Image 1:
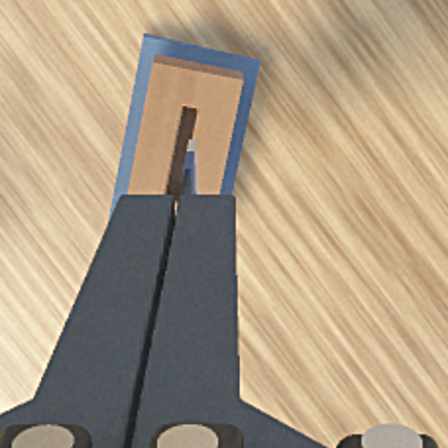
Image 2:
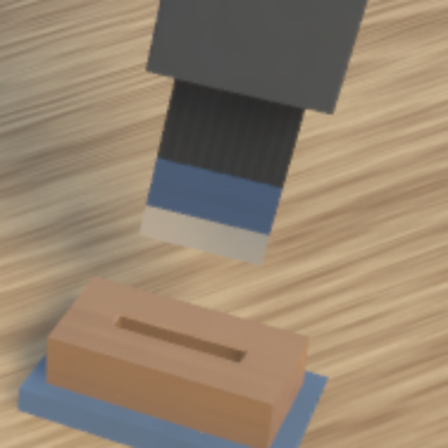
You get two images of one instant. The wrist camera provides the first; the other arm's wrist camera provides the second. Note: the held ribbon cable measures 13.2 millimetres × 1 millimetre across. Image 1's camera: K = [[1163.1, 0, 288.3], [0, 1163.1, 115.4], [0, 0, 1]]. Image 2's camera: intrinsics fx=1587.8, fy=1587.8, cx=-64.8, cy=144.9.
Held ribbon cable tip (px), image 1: (194, 184)
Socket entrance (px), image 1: (181, 155)
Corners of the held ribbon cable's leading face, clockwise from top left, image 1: (189, 139), (196, 139), (199, 227), (192, 227)
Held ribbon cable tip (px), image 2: (200, 247)
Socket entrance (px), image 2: (178, 336)
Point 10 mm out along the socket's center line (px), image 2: (185, 260)
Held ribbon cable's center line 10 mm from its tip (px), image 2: (219, 171)
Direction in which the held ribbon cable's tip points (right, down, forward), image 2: [-0.11, 0.82, 0.56]
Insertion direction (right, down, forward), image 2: [0.01, 0.87, 0.49]
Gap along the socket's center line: 10.5 mm
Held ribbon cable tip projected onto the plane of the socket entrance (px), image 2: (192, 327)
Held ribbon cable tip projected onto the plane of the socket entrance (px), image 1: (196, 163)
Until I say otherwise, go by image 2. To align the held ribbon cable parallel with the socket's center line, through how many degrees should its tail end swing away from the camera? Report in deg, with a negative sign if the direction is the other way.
3
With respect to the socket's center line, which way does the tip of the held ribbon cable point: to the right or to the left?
Left
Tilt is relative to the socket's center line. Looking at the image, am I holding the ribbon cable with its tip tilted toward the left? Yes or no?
Yes
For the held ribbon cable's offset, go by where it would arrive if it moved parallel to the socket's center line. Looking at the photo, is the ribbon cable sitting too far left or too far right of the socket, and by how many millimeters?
Too far right, 1.5 mm
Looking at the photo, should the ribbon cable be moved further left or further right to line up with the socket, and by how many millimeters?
Further left, 1.5 mm
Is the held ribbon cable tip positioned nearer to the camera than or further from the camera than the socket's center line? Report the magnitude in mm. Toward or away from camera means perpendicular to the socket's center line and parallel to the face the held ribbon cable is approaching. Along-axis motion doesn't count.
2.1 mm further
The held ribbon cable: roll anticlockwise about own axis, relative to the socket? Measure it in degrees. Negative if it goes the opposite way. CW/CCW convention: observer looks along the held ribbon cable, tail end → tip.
13
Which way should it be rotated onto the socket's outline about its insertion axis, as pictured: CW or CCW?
CW
